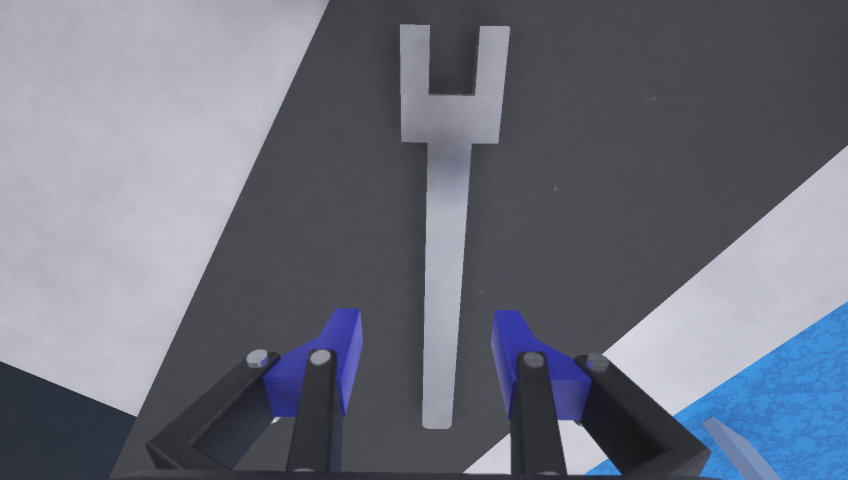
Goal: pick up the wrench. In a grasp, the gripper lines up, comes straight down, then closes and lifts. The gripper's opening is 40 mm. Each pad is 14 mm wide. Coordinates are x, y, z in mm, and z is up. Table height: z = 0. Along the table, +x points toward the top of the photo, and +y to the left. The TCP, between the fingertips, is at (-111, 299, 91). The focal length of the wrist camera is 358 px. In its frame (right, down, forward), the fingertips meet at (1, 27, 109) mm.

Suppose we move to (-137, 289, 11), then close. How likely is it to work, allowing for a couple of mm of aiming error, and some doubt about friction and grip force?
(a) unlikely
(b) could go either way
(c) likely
b

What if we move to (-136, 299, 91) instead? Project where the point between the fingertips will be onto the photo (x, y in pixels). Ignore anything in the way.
(426, 384)
